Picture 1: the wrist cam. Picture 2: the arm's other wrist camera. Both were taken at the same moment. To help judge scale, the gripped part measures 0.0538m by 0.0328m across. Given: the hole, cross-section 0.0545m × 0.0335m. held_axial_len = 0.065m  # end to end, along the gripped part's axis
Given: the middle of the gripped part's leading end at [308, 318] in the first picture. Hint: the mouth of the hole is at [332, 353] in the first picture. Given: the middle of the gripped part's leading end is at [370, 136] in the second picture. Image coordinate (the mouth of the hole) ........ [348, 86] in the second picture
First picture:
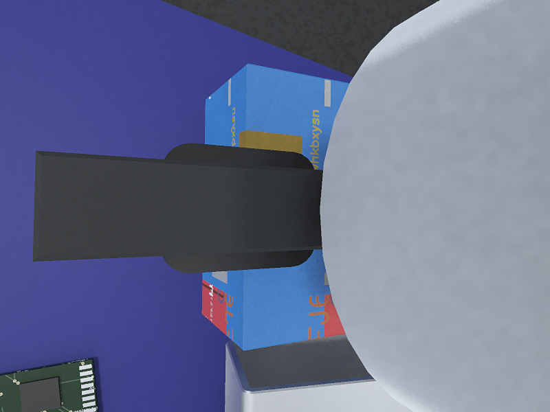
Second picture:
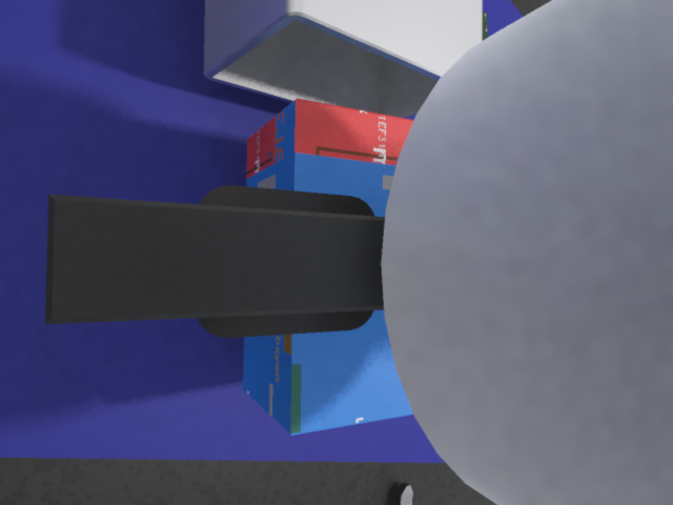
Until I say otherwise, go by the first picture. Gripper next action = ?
Turn the gripped part 13° clockwise, as seen from its tail end. Move the gripped part 7 mm right and 3 mm farther from the camera. Then guide it straight in.
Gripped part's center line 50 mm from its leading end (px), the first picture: [310, 147]
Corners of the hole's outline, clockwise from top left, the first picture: [232, 341], [386, 330], [449, 367], [250, 388]
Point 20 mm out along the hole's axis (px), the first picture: [332, 285]
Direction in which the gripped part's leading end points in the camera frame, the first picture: [-0.01, 1.00, -0.02]
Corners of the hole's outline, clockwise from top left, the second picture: [212, 77], [295, 19], [473, 95], [378, 125]
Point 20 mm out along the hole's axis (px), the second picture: [347, 169]
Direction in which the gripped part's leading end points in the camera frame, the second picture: [0.01, -1.00, 0.02]
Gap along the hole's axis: 11 mm
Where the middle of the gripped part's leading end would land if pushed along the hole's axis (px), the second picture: [371, 94]
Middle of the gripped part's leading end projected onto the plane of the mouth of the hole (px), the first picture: [308, 355]
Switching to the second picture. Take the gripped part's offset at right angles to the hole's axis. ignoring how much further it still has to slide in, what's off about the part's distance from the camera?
it's too far
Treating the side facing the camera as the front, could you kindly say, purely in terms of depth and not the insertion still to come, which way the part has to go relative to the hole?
Toward the front
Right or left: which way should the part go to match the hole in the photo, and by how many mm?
Left, 6 mm
